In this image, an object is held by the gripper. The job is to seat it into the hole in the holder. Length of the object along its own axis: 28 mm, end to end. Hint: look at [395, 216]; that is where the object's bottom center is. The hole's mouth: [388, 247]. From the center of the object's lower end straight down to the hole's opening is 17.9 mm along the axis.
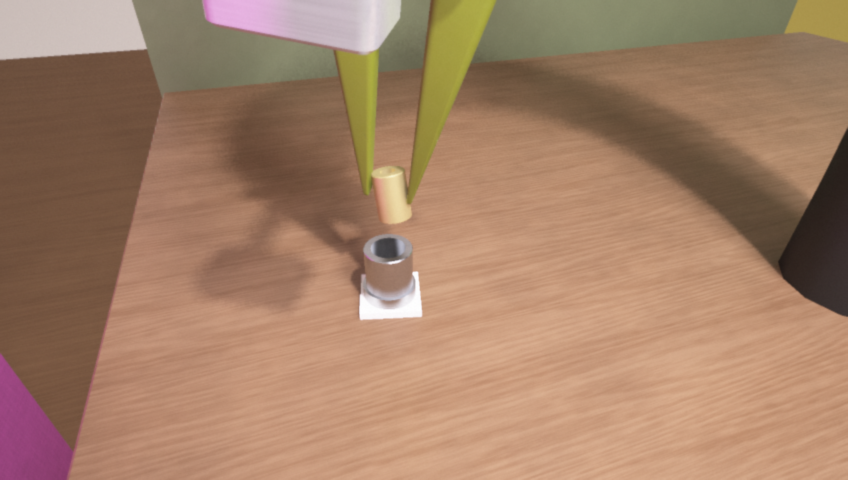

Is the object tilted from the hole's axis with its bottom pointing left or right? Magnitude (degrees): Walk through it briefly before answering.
Bottom at [395, 216]
20 mm back along its center line: [389, 184]
If it were straight, that would be at [394, 186]
The difference has a component of 4.3 px left
At about 1.78 px/mm, that's 4.3 / 1.78 = 2.4 mm
Its back end leans asin(2.4 / 20) = 7° that way, so its bottom points right
=> right, 7 degrees

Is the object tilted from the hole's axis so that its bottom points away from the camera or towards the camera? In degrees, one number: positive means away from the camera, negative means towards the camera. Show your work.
If it were straight, the object would be seen about 57° from end-on
It's seen about 67° from end-on
Its back end leans 67 - 57 = 10° away from the camera, so its bottom points towards the camera
=> -10

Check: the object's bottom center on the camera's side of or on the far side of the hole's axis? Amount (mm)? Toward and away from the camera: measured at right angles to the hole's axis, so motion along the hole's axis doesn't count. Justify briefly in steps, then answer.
Bottom at [395, 216], hole at [388, 247]
Gap along the axis ≈ 17.9 mm
Pushed straight in, it lands at [396, 241]
Its miss has a component of 5.9 px away from the camera
Scale that way ≈ 0.98 px/mm
Offset = 5.9 / 0.98 = 6.0 mm
=> far side, 6.0 mm
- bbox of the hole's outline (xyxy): [370, 237, 405, 258]
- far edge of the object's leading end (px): [395, 210]
